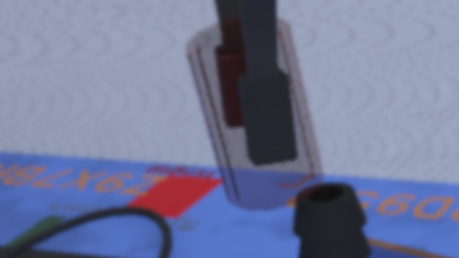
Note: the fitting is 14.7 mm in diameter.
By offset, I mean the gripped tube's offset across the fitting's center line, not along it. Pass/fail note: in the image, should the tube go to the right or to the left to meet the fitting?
To the right
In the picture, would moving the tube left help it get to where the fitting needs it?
No
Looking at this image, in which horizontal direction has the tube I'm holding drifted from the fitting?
To the left.
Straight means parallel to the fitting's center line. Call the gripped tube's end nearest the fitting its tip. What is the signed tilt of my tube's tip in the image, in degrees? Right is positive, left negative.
3°
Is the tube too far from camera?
No
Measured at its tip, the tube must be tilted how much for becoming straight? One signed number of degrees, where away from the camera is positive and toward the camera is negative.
-6°
